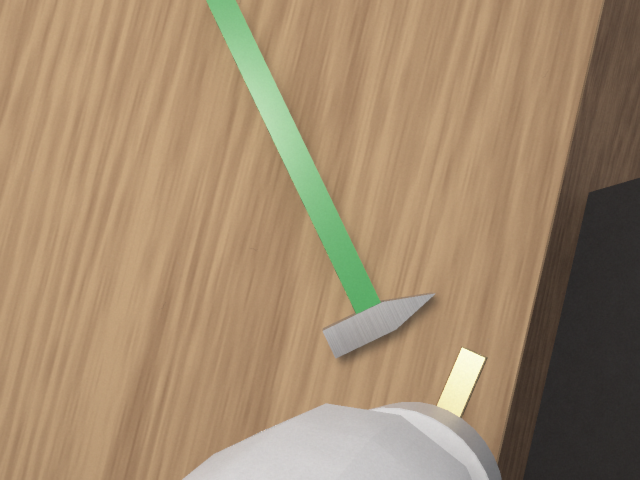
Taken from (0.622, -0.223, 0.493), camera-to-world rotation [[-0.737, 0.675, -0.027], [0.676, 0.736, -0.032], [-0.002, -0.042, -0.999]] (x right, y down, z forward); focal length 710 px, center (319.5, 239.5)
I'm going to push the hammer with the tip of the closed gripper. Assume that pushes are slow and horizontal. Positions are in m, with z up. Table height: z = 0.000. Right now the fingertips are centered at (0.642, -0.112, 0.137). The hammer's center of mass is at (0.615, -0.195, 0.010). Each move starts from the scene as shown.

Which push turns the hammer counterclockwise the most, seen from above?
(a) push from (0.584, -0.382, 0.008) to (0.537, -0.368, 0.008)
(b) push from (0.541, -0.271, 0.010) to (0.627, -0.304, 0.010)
(b)

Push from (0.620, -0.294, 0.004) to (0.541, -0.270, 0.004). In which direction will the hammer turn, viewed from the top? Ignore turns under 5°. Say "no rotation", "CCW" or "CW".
CW

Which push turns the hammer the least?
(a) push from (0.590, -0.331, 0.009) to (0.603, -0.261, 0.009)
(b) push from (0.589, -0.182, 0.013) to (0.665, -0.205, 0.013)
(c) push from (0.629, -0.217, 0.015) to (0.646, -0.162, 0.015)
(a)

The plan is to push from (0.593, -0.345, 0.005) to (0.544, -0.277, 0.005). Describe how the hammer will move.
It slides, and turns clockwise by about 25° (seen from above).

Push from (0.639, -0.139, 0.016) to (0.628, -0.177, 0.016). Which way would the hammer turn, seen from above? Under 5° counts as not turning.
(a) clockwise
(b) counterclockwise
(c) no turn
c

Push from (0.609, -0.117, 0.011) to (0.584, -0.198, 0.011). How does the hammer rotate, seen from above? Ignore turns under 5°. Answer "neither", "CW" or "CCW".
CCW
